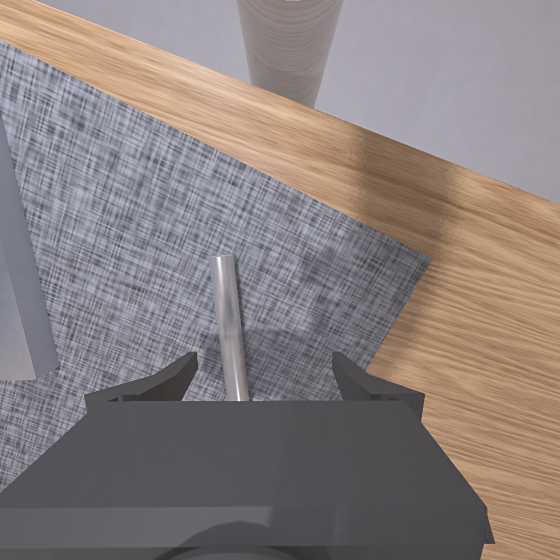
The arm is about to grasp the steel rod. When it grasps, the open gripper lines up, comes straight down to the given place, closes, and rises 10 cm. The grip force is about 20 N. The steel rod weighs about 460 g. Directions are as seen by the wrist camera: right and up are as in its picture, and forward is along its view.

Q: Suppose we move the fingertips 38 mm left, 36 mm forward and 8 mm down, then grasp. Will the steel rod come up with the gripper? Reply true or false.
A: true

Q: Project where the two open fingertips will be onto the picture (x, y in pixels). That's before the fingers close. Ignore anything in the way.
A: [172, 354] and [283, 354]

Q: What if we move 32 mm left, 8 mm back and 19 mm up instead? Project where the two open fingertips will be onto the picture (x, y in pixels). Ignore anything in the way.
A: [150, 338] and [292, 338]

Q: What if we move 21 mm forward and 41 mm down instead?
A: [206, 398] and [326, 398]

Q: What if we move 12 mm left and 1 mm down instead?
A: [181, 361] and [316, 360]
